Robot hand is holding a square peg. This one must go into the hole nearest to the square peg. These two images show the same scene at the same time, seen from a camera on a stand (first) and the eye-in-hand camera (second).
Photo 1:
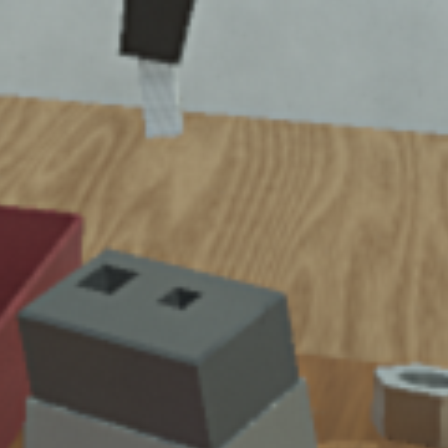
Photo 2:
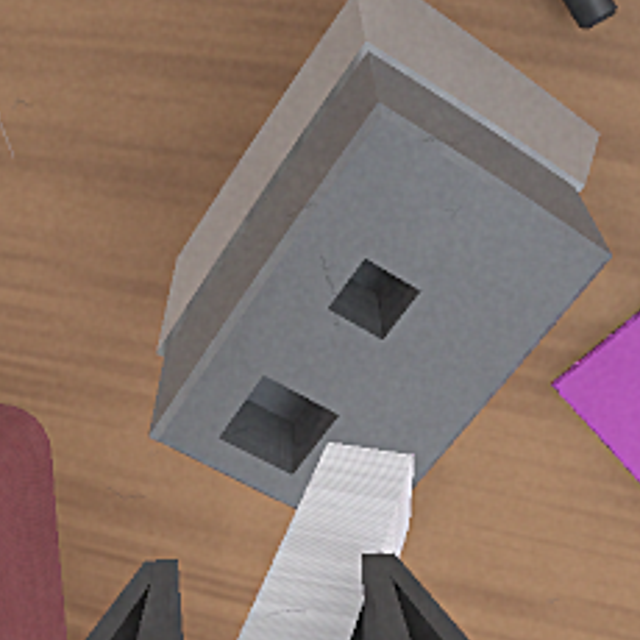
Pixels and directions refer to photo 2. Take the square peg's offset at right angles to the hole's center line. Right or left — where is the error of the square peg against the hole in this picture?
Left
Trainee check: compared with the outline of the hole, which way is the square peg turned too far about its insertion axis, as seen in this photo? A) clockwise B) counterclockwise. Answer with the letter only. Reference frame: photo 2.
B
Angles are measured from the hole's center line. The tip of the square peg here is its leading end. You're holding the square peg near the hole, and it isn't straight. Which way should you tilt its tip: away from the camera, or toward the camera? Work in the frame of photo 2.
toward
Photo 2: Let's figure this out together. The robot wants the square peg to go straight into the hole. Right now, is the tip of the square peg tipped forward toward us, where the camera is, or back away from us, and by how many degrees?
Back away from us, 3 degrees.
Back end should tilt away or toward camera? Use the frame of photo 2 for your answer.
away
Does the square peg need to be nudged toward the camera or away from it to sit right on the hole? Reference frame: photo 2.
Away from it
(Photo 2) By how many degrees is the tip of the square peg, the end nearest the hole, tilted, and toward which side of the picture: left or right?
15° to the right
